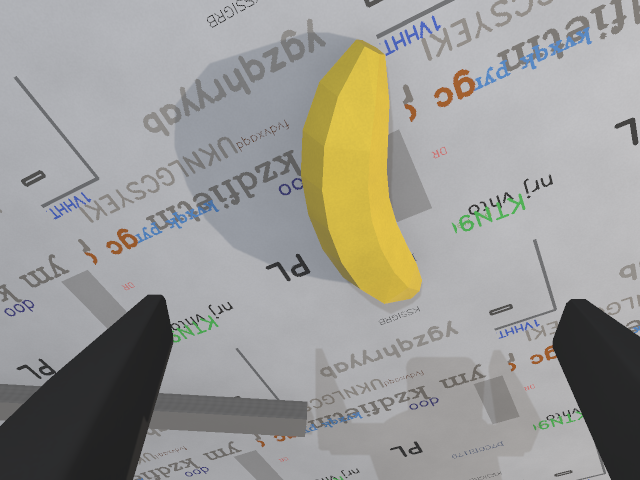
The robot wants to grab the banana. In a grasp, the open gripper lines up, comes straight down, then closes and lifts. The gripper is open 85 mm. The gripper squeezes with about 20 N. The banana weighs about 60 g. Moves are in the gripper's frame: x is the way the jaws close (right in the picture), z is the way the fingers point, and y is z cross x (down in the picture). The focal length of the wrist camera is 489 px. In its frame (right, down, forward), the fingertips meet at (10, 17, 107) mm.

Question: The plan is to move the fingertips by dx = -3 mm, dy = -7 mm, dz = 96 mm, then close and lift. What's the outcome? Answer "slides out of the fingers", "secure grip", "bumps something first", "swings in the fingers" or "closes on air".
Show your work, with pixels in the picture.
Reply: Open fingertips: (226, 128) and (453, 130)
Their height above the table: 11 mm
Way in: clear.
The fingers overlap it by 17 mm from their tips.
Width at the pads: 31 mm
Once gripped, the pads press on it head-on.
Weight: about 60 g
Center of mass: (358, 202), 30 mm horizontally from the middle of where it's gripped
The pads can hold that.
Answer: secure grip
